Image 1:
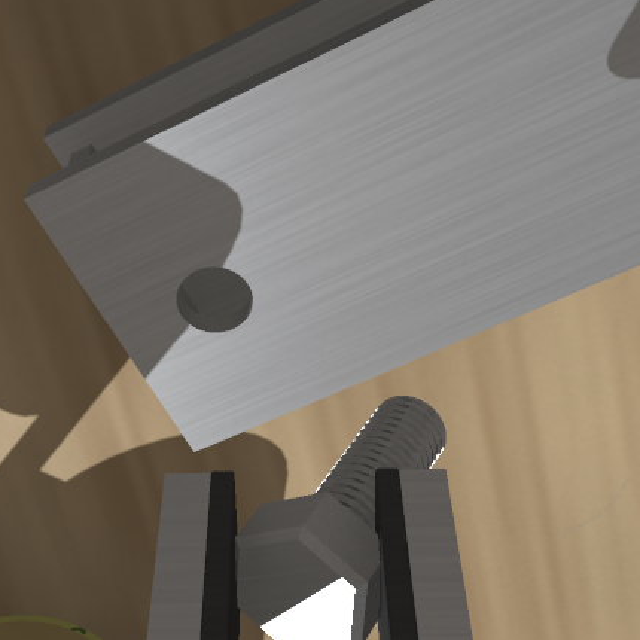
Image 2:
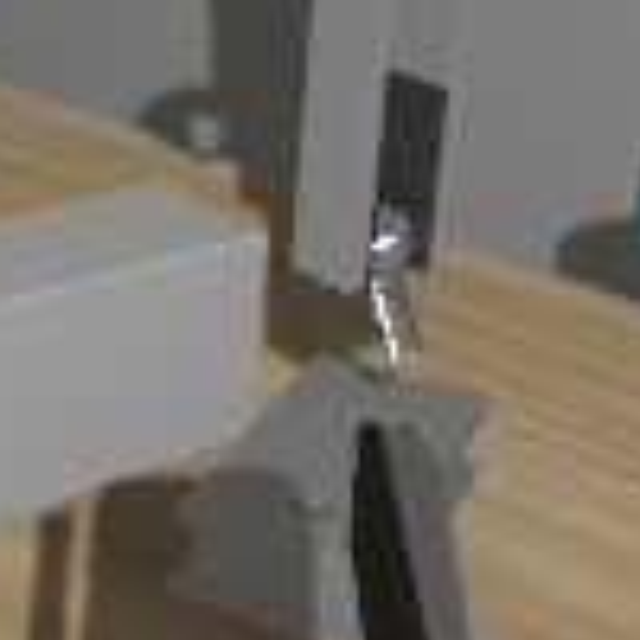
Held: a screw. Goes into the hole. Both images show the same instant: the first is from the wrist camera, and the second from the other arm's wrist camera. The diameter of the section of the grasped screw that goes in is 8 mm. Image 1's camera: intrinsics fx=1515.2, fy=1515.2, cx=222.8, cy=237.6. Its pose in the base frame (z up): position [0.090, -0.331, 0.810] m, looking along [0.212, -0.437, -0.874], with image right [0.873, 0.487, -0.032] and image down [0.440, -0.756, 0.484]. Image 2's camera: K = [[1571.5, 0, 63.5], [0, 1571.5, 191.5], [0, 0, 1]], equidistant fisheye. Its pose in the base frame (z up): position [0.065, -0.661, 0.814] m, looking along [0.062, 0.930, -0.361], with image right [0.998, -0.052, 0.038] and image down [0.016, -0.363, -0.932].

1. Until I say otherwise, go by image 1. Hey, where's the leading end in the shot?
x=410, y=427
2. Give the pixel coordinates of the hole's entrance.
x=214, y=300
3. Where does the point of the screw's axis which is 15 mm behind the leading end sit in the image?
x=356, y=506
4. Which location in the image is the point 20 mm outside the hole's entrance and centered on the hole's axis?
x=207, y=396
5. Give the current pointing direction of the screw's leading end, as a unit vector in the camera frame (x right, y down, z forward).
[0.44, -0.39, 0.81]
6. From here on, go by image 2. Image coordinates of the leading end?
x=404, y=349
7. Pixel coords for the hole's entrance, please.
x=311, y=506
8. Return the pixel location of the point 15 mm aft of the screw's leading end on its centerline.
x=387, y=288
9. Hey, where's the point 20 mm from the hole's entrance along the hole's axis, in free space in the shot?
x=323, y=414
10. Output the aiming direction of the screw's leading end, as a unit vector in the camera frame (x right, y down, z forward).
[0.34, 0.80, 0.50]
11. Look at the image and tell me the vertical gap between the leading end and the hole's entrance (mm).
27.3 mm
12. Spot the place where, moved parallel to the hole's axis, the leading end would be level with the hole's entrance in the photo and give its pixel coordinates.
x=386, y=472
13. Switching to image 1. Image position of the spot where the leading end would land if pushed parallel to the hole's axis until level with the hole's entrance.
x=393, y=290
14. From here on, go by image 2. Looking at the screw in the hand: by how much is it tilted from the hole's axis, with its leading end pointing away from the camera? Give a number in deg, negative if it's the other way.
16
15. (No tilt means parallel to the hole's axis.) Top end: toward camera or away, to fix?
away
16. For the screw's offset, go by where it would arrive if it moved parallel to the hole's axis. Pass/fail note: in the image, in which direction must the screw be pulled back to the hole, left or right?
Left
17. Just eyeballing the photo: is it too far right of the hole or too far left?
It's too far right.
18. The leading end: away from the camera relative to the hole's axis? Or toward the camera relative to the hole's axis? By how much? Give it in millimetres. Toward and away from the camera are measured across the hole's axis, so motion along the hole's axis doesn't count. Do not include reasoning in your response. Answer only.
Away, 16.3 mm
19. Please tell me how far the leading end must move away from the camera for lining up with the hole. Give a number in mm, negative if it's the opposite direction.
-16.3
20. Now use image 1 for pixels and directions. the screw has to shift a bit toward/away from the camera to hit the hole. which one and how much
away, 0.7 mm
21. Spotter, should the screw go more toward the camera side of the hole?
No
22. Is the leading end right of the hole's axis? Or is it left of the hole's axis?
Right
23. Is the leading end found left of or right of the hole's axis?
Right
